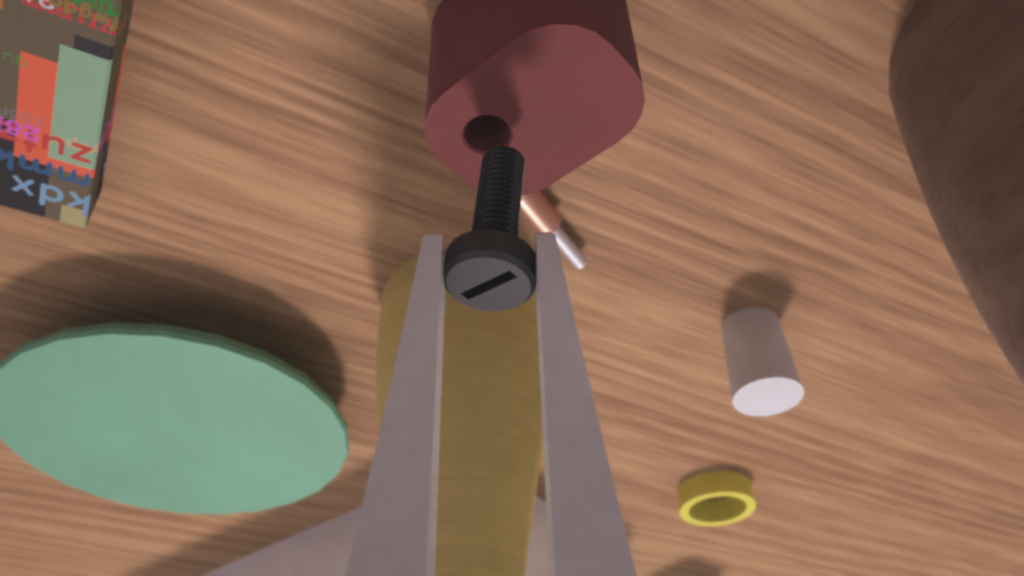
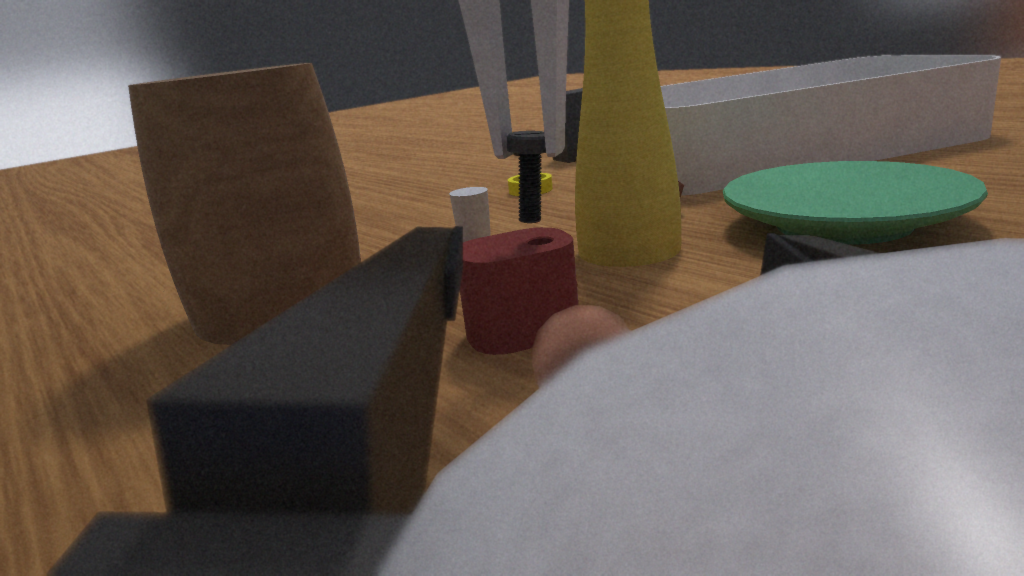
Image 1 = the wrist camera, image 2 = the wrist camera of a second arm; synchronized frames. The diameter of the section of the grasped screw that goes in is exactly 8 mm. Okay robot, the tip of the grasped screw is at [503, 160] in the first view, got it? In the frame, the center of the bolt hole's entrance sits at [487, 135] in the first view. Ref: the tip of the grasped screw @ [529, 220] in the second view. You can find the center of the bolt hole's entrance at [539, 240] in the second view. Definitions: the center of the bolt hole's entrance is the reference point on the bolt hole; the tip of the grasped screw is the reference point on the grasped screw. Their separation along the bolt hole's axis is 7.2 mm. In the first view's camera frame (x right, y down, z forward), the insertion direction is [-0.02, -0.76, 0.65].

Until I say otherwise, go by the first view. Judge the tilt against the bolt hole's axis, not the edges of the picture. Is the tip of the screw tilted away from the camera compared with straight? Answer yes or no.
no
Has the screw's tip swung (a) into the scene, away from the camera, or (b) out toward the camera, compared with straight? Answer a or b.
b
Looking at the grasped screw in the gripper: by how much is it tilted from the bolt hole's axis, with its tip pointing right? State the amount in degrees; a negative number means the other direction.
+6
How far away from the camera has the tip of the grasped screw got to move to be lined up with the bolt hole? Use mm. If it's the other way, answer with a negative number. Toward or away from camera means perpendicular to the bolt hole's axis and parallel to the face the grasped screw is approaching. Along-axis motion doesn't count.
0.0
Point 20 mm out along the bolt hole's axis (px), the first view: [487, 210]
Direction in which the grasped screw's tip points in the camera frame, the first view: [0.08, -0.78, 0.62]
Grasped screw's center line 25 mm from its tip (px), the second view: [530, 146]
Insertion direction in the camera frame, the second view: [0.11, 0.93, 0.35]
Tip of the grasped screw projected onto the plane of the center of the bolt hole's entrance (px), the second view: [531, 240]
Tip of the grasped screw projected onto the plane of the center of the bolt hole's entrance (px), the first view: [503, 135]
